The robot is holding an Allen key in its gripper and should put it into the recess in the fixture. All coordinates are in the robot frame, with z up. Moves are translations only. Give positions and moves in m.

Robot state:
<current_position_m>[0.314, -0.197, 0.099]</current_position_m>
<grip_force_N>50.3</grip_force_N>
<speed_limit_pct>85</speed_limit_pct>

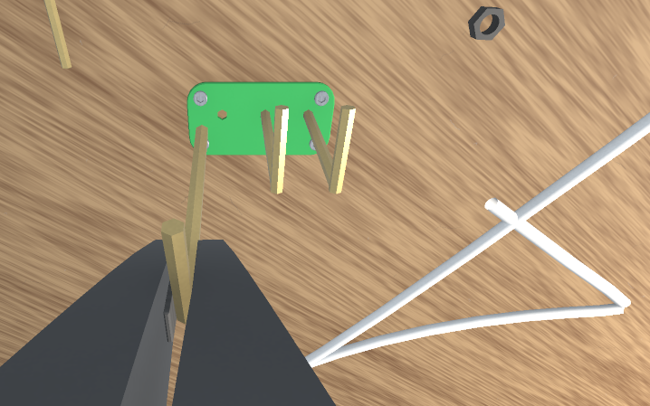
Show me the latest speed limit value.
85%
